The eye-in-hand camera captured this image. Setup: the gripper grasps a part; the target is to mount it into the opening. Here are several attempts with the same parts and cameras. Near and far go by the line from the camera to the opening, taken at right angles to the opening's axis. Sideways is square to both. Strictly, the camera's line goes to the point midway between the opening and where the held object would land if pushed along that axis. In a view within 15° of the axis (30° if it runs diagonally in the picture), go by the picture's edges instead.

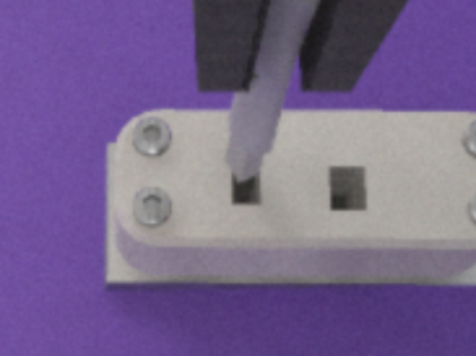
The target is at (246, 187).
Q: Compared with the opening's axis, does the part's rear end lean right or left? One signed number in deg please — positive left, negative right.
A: 1
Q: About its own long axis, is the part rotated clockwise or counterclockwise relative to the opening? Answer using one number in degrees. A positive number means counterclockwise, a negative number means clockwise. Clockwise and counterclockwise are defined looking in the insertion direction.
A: 27
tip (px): (241, 167)
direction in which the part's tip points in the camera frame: [0.01, 0.23, 0.97]
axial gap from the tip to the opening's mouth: 0.6 mm

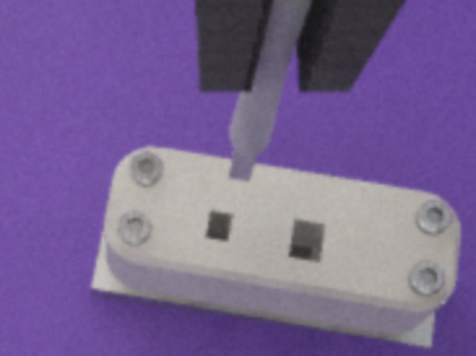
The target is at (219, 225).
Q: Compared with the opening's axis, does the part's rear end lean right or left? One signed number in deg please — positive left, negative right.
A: 1
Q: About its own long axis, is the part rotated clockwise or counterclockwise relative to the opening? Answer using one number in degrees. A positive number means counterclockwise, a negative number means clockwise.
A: -1
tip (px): (241, 167)
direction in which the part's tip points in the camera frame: [0.01, 0.23, 0.97]
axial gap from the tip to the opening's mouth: 20.3 mm

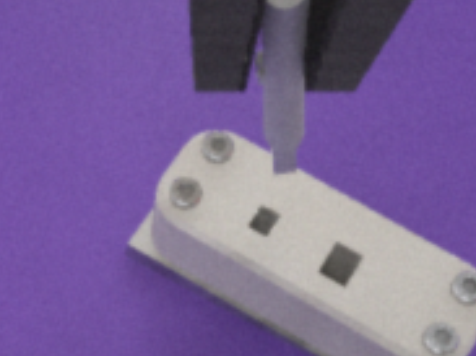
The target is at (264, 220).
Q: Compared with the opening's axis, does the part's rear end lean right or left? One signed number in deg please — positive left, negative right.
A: 9
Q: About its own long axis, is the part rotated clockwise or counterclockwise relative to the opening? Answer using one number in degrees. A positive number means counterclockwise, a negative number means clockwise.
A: 36
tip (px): (283, 160)
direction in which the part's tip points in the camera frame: [0.18, 0.20, 0.96]
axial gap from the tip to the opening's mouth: 22.8 mm

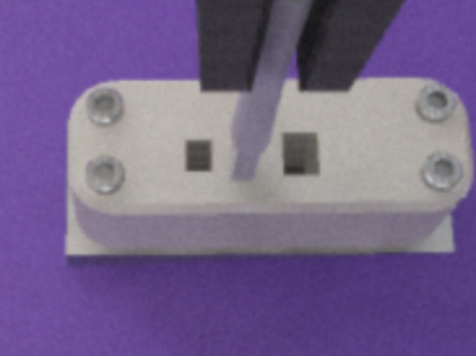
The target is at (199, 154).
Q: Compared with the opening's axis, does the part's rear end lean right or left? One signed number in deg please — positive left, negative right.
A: 0
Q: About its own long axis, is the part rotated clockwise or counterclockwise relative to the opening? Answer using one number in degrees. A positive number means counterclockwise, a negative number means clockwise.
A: -1
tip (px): (241, 166)
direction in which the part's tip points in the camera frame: [0.01, 0.23, 0.97]
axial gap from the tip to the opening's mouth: 0.2 mm

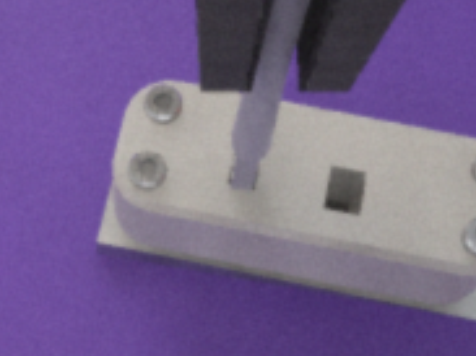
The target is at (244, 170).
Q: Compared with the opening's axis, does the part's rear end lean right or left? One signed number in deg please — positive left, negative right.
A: 1
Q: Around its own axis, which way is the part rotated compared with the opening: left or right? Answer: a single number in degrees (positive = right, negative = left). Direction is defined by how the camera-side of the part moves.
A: 4
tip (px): (242, 177)
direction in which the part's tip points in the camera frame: [0.02, 0.29, 0.96]
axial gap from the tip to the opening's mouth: 0.3 mm

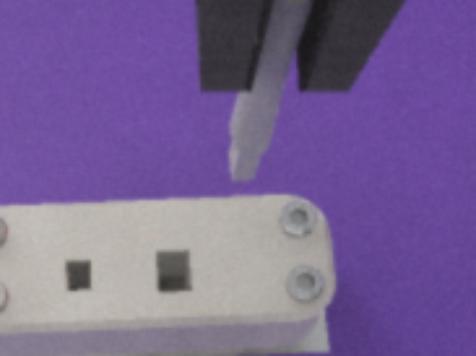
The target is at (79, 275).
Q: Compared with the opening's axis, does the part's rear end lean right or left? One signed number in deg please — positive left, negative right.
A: 0
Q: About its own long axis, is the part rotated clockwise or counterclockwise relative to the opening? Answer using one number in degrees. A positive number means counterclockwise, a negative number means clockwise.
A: 1
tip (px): (241, 167)
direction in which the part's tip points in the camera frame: [0.01, 0.23, 0.97]
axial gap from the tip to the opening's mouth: 13.1 mm

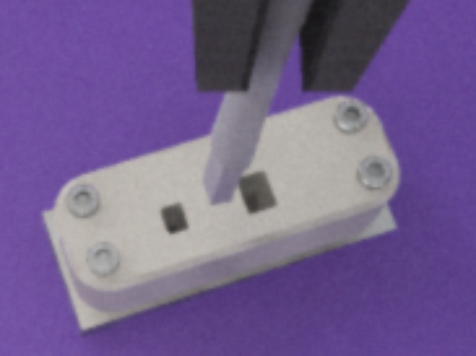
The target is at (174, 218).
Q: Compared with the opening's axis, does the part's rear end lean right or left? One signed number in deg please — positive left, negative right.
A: -3
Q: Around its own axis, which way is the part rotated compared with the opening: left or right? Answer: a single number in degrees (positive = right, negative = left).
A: -5
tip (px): (216, 191)
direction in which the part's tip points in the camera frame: [-0.09, 0.36, 0.93]
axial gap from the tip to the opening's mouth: 22.3 mm
